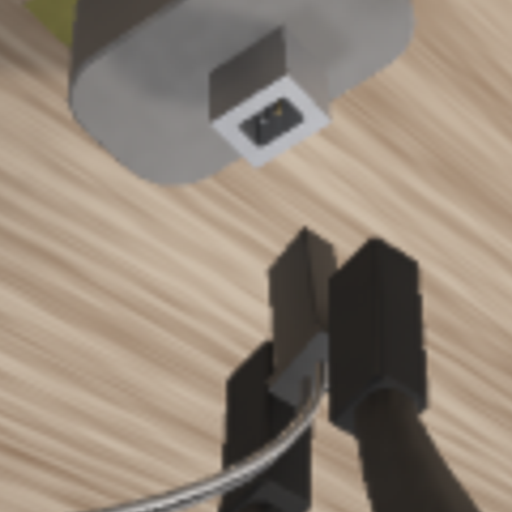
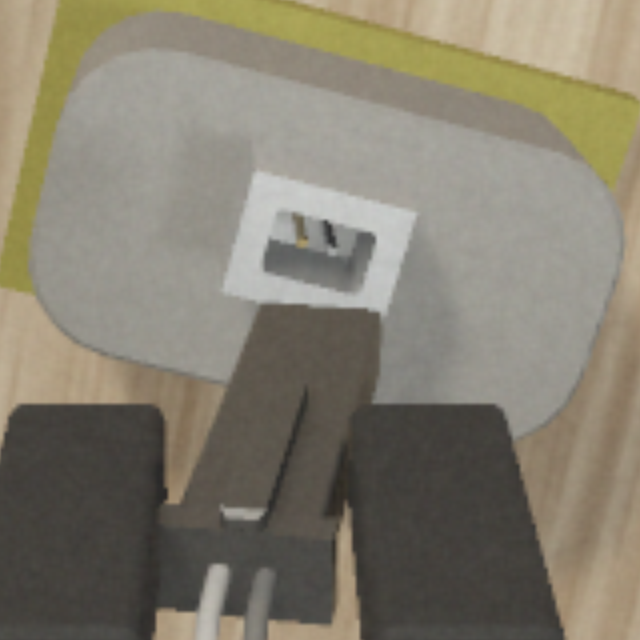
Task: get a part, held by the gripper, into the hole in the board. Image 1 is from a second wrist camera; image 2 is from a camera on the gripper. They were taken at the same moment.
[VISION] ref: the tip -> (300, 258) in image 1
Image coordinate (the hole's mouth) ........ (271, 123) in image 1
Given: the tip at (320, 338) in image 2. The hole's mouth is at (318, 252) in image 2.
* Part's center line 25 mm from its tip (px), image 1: (312, 363)
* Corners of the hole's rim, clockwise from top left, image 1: (235, 126), (283, 95), (307, 119), (259, 149)
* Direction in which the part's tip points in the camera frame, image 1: [-0.06, -0.49, 0.87]
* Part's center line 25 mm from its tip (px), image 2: (249, 553)
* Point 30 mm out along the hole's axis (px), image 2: (346, 383)
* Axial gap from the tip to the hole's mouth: 27.2 mm
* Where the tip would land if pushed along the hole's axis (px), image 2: (299, 226)
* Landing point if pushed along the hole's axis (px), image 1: (290, 123)

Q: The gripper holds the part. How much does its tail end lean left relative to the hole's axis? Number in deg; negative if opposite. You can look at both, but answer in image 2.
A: 13.5

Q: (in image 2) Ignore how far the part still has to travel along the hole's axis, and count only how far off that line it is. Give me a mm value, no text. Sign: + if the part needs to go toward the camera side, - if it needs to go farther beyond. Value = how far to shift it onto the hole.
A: -2.4

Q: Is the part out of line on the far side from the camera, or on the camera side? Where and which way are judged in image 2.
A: On the camera side, 2.4 mm.

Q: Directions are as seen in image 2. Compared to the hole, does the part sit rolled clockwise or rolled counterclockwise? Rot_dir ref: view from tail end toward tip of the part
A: Counterclockwise

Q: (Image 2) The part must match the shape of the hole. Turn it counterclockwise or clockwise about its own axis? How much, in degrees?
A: Clockwise, 15.3°

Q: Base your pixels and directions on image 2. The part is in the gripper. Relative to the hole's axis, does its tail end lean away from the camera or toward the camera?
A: Away

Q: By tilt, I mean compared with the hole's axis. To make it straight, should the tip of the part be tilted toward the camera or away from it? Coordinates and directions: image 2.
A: The tip should be tilted 6.6° away from the camera.

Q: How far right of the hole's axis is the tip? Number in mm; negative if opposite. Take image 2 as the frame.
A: -1.1

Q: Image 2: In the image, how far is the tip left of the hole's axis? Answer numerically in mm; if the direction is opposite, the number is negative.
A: 1.1

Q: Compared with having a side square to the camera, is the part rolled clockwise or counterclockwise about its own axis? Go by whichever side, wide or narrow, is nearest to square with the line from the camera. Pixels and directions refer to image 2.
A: Counterclockwise

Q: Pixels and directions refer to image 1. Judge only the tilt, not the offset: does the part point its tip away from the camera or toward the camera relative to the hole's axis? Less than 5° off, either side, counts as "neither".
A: Away

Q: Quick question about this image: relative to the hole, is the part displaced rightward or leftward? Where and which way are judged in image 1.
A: It's displaced rightward.
